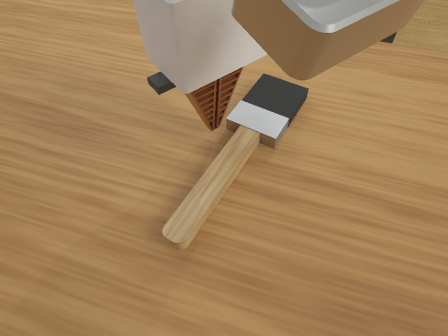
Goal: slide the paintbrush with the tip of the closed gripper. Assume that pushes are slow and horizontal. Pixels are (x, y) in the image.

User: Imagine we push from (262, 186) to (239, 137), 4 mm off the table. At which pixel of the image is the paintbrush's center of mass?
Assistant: (249, 134)

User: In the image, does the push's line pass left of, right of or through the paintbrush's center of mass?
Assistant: Left of it

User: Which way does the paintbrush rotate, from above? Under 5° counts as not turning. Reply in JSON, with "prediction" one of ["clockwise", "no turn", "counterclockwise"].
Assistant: {"prediction": "clockwise"}
